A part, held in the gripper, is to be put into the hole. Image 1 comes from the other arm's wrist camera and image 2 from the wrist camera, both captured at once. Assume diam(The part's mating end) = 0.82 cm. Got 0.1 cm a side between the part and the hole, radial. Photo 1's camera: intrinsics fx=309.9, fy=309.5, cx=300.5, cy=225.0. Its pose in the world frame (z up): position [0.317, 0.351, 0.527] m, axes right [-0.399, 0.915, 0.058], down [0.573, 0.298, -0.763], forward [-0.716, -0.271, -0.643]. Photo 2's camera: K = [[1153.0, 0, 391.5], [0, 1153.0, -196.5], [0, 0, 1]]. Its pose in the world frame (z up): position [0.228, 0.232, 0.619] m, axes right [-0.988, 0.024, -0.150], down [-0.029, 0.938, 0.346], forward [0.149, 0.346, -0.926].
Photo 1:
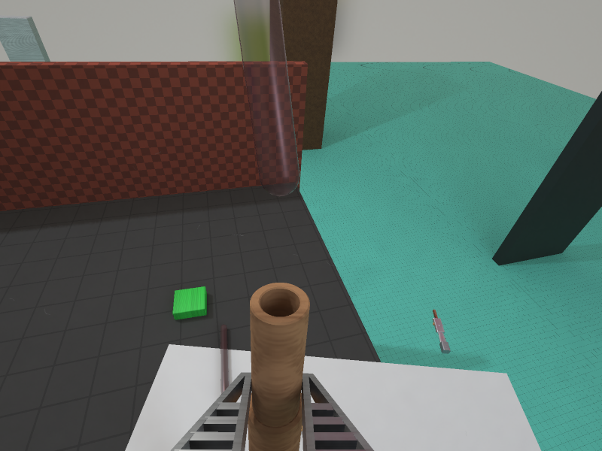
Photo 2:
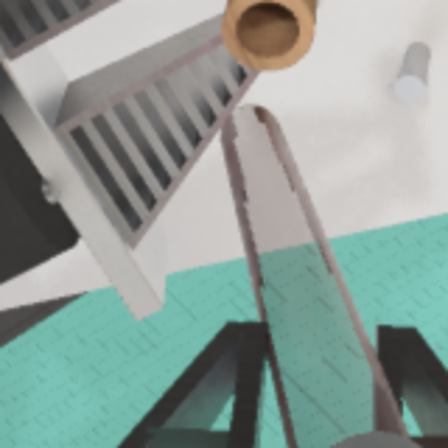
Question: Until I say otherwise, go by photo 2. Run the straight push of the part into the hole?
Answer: No. Swing the part's back end 7.6° left and 17.9° to the far side, pivoting on its tip. Then guide it straight in.
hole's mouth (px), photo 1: [280, 301]
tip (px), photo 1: [282, 195]
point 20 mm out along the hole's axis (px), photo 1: [282, 232]
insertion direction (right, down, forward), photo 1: [-0.06, 0.87, 0.49]
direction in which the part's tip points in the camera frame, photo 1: [0.12, 0.97, 0.22]
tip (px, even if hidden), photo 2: [248, 127]
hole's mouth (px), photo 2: [268, 30]
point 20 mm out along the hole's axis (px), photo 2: [256, 95]
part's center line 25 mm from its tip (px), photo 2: [267, 186]
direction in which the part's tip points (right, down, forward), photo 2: [-0.21, 0.00, 0.98]
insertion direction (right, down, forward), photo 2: [-0.02, -0.28, 0.96]
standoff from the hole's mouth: 29 mm
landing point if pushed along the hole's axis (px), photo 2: [265, 29]
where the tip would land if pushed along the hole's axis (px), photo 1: [278, 301]
